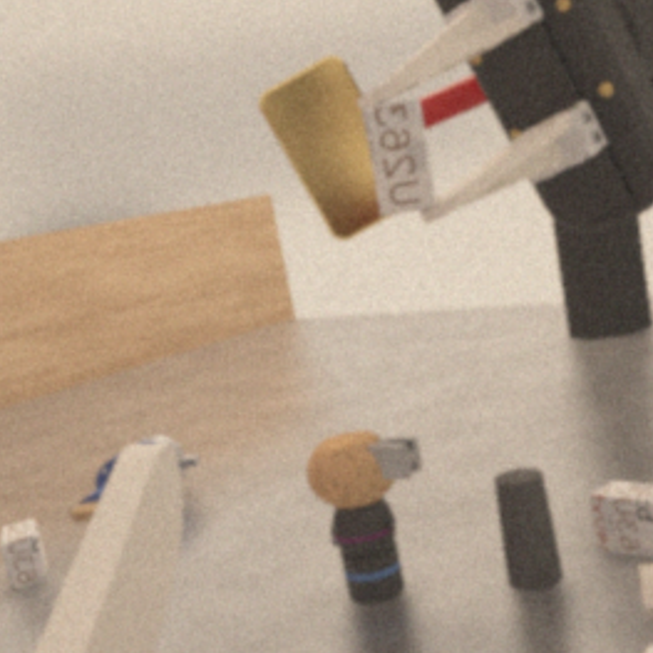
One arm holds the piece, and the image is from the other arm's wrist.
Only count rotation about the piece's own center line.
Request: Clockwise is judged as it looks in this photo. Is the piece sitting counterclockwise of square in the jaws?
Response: No
